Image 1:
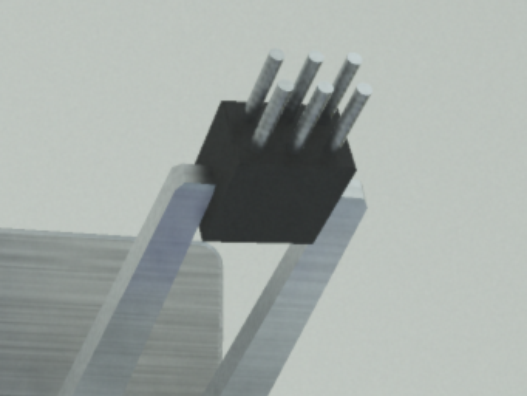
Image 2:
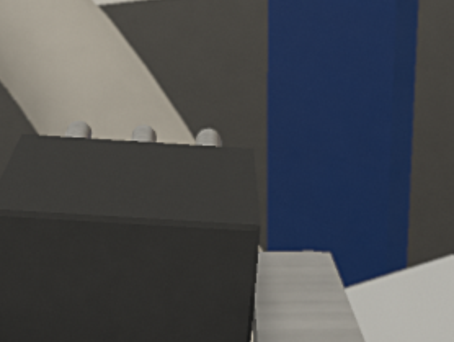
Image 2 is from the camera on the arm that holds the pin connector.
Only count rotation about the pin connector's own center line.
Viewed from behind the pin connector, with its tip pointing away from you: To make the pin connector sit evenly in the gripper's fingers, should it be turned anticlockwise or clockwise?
Anticlockwise

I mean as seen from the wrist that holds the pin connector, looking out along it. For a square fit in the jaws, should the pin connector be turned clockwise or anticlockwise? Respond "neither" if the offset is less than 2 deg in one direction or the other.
Anticlockwise

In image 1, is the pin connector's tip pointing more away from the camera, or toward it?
Toward

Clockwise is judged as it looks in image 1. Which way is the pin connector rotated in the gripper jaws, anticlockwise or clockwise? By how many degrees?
Anticlockwise, 4 deg
